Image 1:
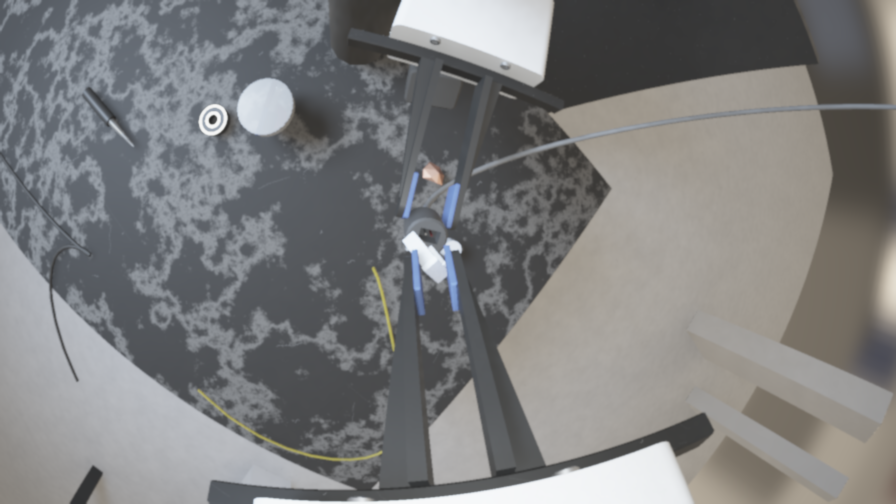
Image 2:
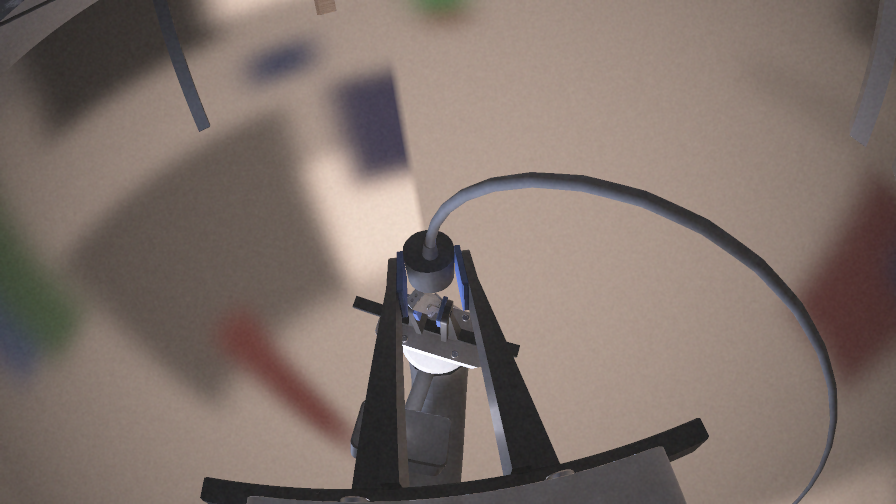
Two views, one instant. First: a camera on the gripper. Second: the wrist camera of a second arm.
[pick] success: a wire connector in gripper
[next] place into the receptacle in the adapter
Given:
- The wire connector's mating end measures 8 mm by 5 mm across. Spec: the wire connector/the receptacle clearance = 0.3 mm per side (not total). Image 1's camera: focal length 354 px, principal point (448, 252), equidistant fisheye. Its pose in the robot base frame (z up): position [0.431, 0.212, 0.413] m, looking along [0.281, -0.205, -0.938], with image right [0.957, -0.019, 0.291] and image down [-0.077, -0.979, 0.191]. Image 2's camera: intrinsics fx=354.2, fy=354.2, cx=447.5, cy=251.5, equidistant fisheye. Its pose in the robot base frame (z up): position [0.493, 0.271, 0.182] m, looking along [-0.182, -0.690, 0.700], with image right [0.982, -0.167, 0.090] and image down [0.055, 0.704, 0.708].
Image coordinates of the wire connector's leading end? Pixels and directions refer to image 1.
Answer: (413, 241)
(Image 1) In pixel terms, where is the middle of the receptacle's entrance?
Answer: (429, 236)
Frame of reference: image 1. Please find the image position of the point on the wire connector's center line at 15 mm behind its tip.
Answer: (433, 266)
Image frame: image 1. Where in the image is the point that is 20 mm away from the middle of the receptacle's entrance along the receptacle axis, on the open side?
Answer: (436, 257)
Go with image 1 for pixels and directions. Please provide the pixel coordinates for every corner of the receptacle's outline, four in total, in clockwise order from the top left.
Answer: (420, 227), (441, 232), (437, 244), (417, 240)
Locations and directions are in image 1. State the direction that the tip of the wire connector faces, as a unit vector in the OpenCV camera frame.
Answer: [-0.51, -0.58, 0.63]
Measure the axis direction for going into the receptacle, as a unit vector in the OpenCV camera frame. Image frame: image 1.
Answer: [-0.18, -0.41, 0.90]
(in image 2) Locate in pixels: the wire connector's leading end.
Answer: (414, 297)
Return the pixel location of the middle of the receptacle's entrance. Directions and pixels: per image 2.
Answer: (432, 276)
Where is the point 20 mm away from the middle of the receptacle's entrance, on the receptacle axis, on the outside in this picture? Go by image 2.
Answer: (435, 298)
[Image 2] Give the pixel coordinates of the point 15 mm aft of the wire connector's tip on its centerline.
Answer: (431, 304)
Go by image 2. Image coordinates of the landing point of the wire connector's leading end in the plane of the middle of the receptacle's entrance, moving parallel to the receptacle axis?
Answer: (410, 282)
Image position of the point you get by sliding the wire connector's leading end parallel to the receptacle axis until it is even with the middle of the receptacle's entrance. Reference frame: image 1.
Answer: (410, 228)
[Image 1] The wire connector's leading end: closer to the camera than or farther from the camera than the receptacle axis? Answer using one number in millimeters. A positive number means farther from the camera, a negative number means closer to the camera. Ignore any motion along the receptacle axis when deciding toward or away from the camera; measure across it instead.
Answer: -5.6
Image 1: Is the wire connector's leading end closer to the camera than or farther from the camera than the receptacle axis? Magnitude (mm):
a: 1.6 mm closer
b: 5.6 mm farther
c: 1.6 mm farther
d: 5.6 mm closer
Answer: d
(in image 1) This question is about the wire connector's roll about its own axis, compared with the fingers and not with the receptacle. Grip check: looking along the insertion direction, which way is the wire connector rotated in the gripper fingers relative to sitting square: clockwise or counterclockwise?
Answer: Counterclockwise
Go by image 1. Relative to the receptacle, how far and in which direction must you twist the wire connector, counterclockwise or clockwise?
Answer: Twist it 36° counterclockwise.
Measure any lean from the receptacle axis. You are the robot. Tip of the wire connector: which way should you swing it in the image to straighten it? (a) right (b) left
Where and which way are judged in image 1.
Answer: a
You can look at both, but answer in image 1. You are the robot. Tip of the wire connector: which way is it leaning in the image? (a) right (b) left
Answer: b
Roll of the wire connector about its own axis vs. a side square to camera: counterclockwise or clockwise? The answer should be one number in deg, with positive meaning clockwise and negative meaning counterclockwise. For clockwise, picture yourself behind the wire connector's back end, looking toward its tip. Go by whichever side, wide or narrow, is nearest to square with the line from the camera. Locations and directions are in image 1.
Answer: -5
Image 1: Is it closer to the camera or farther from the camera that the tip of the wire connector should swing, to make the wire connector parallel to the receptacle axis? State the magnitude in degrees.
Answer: farther, 21°
